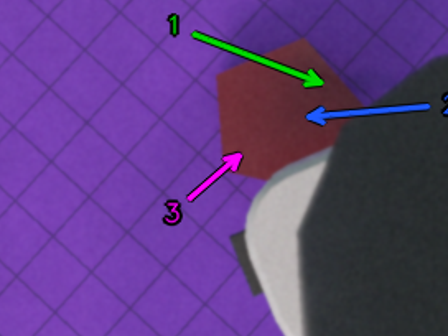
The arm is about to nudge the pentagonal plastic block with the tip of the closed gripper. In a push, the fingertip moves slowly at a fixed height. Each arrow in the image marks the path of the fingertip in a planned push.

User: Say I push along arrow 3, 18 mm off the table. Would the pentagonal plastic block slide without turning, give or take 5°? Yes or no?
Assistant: Yes
